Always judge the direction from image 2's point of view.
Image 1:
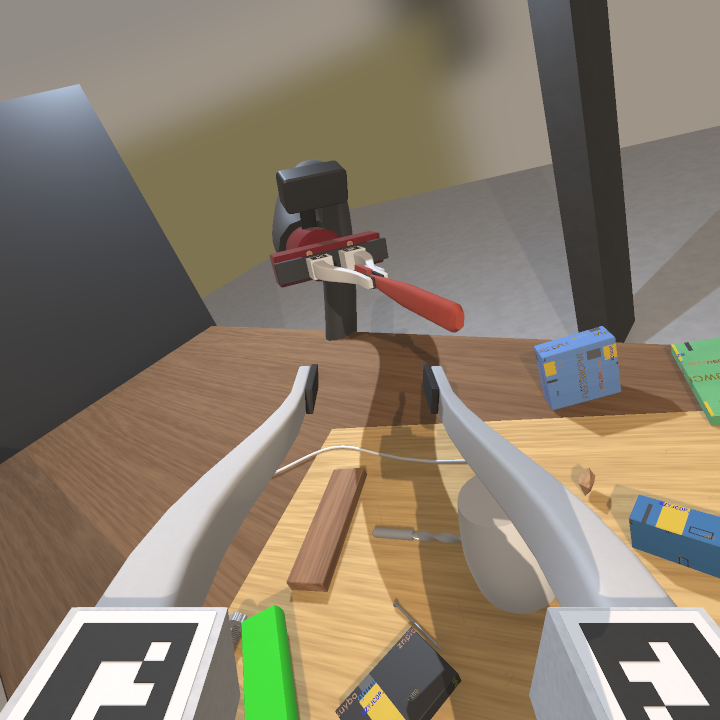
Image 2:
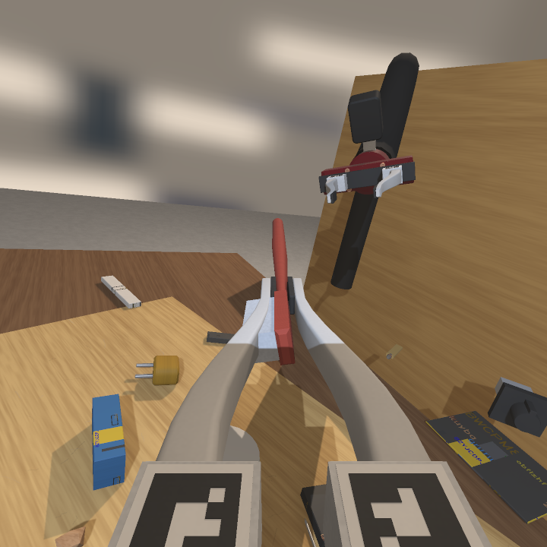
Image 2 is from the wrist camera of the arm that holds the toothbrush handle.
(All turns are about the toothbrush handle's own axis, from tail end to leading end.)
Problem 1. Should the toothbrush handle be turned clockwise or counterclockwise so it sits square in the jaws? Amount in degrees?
9° clockwise
